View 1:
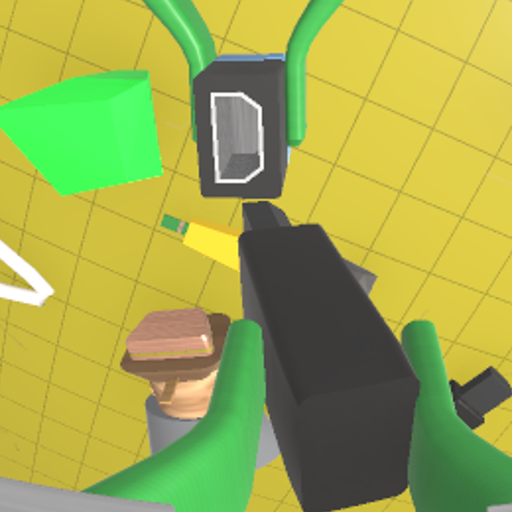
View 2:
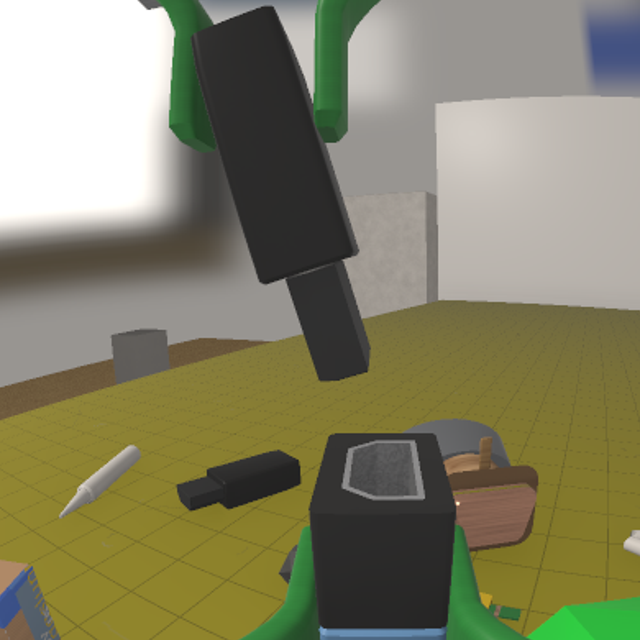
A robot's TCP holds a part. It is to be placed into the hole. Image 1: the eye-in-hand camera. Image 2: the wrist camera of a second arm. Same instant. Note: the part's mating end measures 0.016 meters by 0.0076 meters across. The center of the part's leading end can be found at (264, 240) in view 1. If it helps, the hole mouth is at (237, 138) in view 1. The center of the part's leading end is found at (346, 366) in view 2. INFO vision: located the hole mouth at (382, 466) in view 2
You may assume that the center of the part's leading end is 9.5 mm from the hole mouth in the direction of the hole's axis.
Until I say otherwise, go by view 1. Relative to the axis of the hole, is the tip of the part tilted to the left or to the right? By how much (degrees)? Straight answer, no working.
15° left
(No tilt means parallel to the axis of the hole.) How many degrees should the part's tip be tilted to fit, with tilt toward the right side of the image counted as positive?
15°
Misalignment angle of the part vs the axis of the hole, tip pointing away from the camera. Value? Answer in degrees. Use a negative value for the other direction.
6
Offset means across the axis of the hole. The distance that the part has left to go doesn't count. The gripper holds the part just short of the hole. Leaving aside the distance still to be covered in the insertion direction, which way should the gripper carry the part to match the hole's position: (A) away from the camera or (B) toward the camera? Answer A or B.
B
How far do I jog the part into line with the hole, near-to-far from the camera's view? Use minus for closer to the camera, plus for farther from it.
-13.8 mm
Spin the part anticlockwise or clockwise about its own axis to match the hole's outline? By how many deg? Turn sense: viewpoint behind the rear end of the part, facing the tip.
0°
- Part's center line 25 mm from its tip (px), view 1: (295, 311)
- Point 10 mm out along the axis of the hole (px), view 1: (229, 155)
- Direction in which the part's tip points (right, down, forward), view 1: [-0.26, -0.30, 0.92]
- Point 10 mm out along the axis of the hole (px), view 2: (382, 392)
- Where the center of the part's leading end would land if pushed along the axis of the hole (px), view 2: (348, 423)
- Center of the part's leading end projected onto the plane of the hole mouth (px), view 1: (269, 219)
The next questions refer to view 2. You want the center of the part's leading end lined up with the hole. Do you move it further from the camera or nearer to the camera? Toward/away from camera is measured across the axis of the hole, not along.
Nearer
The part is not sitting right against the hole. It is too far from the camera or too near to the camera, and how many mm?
Too far from the camera, by 16.9 mm.
